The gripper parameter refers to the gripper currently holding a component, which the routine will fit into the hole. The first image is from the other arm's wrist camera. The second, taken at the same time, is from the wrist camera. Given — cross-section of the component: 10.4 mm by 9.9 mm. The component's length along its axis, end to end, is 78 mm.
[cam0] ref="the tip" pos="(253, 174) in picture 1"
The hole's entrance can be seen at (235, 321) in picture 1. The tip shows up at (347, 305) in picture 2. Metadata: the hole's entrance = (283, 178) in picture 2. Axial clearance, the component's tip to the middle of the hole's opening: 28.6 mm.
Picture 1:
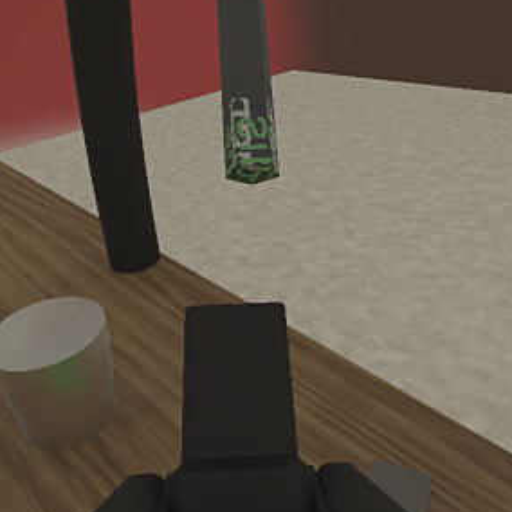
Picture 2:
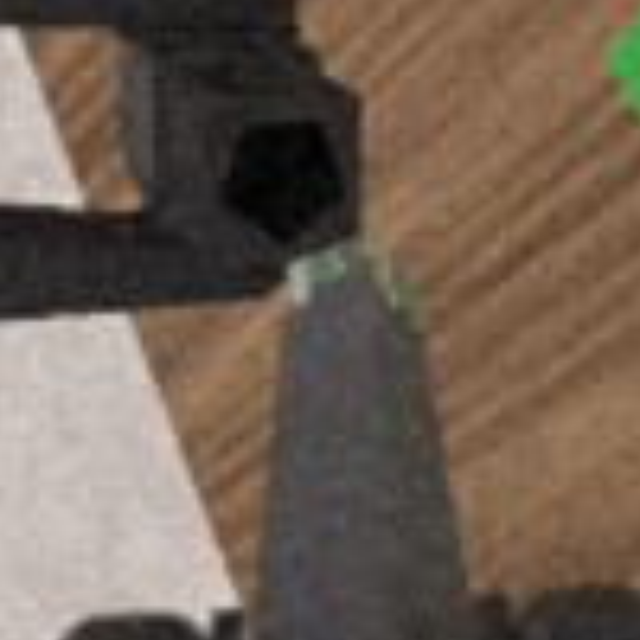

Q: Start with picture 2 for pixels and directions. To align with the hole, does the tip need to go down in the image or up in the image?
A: up

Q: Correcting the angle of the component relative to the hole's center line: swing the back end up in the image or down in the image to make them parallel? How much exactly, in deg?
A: 1° down

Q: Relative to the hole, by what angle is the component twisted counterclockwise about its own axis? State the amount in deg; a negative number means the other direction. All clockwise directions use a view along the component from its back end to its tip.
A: +19

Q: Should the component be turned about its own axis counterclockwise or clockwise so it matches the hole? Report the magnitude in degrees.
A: 19° clockwise

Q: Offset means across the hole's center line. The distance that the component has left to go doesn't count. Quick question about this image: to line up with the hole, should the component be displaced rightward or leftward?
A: It should be displaced rightward.

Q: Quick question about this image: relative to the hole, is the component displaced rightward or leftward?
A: It's displaced leftward.

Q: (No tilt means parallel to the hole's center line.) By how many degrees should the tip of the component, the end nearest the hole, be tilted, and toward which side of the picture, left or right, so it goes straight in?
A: 13° to the left

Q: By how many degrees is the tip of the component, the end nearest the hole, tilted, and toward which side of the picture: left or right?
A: 13° to the right
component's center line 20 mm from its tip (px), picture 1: (246, 83)
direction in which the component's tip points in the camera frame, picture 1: [0.07, 0.93, -0.36]
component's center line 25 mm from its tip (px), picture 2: (349, 402)
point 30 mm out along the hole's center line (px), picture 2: (364, 252)
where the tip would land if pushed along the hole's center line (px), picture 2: (273, 226)
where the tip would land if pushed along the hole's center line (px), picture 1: (262, 317)

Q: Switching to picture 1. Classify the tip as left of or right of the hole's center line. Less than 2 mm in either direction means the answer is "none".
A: right

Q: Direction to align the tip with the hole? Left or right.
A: left

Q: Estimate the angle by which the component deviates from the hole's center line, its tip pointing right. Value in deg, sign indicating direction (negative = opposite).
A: +1

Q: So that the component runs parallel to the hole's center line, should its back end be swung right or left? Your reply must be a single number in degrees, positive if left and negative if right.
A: -1
